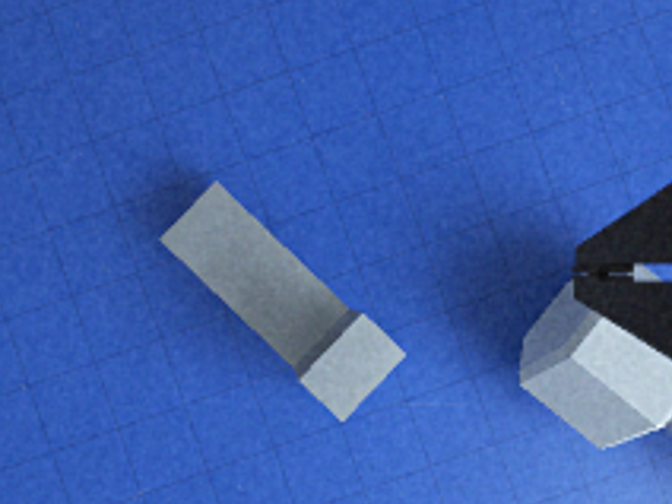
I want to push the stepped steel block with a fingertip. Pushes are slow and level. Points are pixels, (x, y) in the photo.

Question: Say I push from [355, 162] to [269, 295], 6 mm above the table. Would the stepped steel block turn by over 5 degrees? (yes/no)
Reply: yes
